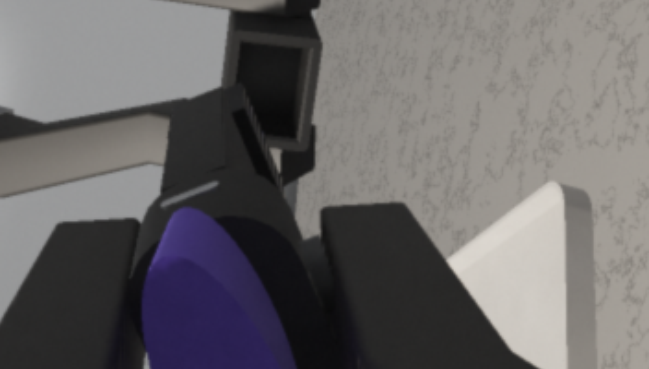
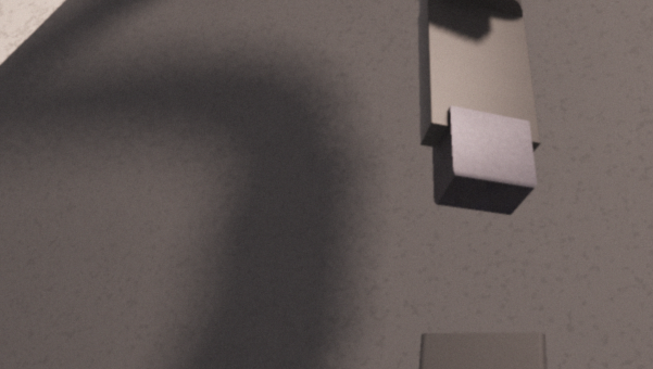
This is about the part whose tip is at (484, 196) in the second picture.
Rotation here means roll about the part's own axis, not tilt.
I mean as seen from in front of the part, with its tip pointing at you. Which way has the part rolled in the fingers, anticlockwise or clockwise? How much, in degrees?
clockwise, 18 degrees

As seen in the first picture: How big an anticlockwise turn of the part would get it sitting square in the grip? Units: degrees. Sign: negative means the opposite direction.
-18

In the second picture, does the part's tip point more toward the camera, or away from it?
toward

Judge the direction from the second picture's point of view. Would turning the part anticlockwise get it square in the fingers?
yes
